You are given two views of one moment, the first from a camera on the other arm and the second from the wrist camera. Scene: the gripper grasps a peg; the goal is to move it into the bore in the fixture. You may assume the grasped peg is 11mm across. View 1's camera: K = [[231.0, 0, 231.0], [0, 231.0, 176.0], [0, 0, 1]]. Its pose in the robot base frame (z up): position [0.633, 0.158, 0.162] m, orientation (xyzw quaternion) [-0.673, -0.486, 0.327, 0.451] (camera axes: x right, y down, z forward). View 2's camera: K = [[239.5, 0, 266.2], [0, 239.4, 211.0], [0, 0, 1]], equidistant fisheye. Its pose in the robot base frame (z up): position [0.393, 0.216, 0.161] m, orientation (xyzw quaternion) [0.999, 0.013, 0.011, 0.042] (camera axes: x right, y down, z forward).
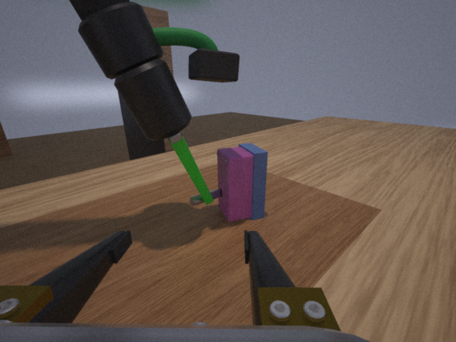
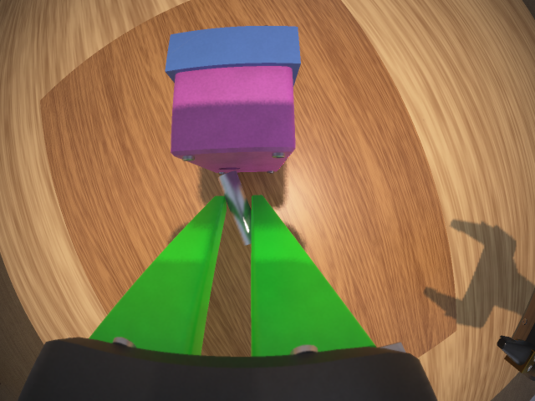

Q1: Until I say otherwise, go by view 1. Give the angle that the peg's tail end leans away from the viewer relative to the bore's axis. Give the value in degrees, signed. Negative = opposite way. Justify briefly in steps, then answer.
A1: If it were straight, the peg would be seen about 75° from end-on
It's seen about 56° from end-on
Its tail end leans 75 - 56 = 19° toward the viewer, so its leading end points away from the viewer
So: -19
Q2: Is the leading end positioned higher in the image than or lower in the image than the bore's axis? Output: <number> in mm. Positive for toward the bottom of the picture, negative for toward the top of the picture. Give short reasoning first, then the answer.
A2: Leading end at (218, 193), bore at (220, 192)
Gap along the axis ≈ 3.3 mm
Pushed straight in, it lands at (220, 192)
Its miss has a component of 0.2 px toward the bottom of the picture
Scale that way ≈ 0.78 px/mm
Offset = 0.2 / 0.78 = 0.3 mm
So: +0.3
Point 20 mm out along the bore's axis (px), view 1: (205, 195)
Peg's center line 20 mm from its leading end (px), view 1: (205, 197)
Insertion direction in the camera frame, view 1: [0.93, -0.14, 0.33]
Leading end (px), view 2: (227, 174)
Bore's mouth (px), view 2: (229, 168)
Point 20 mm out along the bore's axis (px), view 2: (230, 205)
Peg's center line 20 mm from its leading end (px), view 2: (239, 208)
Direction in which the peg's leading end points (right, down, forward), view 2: [-0.36, -0.93, -0.03]
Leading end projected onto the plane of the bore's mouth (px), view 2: (226, 168)
